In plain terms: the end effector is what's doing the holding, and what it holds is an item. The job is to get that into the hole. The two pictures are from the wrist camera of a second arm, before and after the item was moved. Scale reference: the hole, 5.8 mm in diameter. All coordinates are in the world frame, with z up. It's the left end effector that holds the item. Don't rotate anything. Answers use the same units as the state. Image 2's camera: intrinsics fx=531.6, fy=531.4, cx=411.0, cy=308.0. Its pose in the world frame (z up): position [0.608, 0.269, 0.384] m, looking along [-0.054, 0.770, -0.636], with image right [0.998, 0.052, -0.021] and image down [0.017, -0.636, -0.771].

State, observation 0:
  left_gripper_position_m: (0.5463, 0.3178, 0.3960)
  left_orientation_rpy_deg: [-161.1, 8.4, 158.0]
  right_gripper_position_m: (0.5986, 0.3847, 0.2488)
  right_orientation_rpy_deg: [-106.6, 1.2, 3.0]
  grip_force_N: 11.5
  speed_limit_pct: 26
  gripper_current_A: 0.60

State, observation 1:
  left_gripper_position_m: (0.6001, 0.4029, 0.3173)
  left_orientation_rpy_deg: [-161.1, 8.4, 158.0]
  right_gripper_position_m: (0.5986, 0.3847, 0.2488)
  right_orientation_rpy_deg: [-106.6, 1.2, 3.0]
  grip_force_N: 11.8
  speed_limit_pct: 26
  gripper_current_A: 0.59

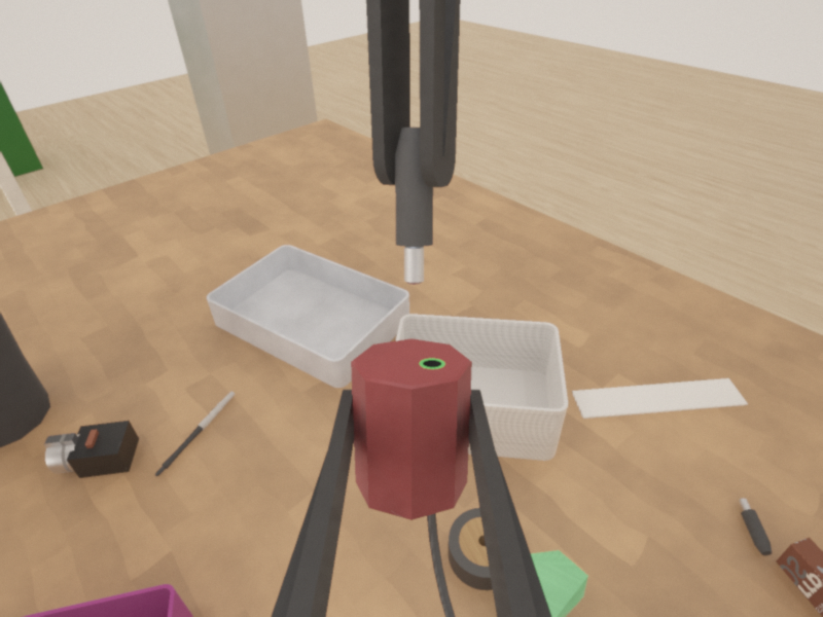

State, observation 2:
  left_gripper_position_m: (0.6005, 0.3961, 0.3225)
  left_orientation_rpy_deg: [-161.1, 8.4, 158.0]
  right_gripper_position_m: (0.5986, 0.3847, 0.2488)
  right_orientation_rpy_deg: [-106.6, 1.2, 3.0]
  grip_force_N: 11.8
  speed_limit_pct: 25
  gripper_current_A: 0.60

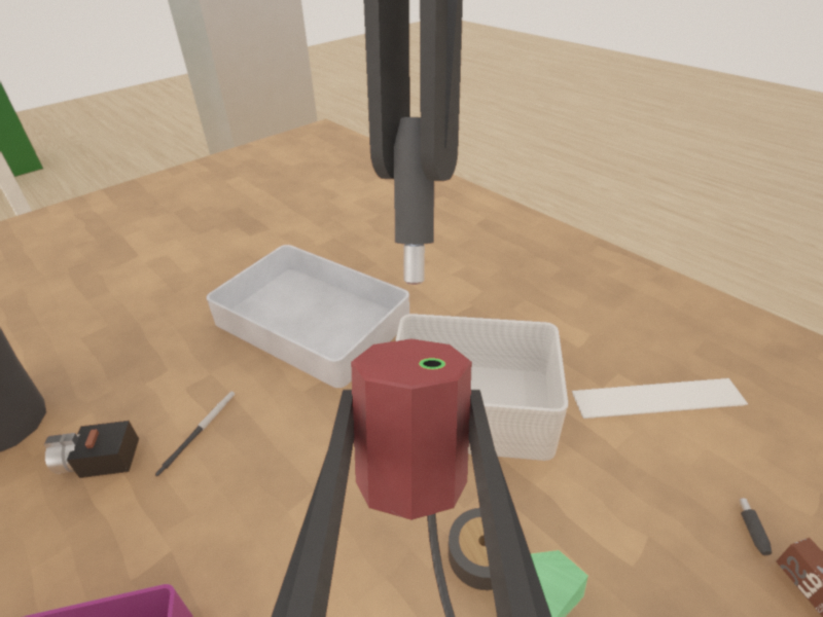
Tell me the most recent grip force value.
11.8 N

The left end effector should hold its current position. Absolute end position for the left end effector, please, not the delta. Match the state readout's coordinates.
(0.6005, 0.3961, 0.3225)
